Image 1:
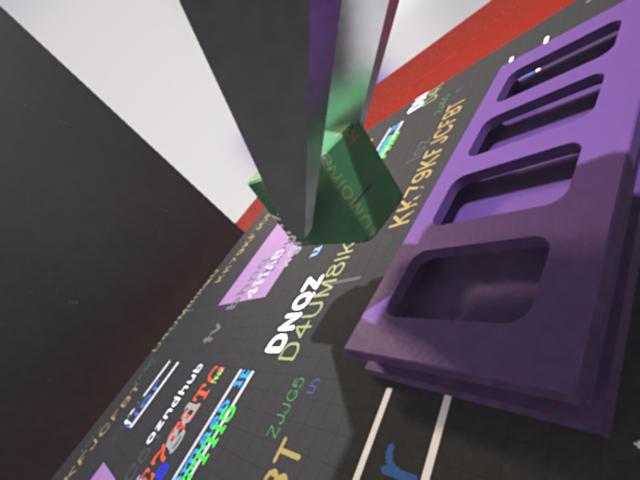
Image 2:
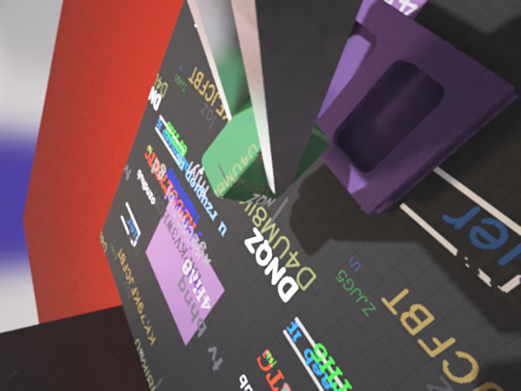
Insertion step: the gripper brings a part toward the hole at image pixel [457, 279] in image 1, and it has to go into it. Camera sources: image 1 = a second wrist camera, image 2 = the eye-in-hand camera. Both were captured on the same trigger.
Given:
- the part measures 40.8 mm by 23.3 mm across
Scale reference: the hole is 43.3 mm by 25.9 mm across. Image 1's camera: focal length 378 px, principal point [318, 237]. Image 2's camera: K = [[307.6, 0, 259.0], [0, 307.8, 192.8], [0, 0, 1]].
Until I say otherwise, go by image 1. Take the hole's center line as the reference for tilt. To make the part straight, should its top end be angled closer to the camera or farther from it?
It should be angled farther from the camera.

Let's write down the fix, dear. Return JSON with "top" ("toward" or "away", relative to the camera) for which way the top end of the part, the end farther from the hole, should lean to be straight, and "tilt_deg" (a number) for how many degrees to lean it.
{"top": "away", "tilt_deg": 2}

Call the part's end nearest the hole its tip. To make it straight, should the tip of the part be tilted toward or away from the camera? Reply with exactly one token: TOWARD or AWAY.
TOWARD

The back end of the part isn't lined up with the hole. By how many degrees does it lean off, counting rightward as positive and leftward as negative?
+8°

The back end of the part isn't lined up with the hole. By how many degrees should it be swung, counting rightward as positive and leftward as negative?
-8°

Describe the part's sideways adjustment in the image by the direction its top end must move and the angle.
Left, 8°

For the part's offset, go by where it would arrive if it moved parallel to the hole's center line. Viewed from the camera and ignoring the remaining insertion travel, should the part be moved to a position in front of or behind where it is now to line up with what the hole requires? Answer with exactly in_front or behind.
in_front

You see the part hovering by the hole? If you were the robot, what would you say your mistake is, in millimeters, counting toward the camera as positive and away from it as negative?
-35 mm

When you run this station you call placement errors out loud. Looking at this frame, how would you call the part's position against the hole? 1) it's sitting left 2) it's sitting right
1

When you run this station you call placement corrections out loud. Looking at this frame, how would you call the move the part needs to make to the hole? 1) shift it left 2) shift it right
2
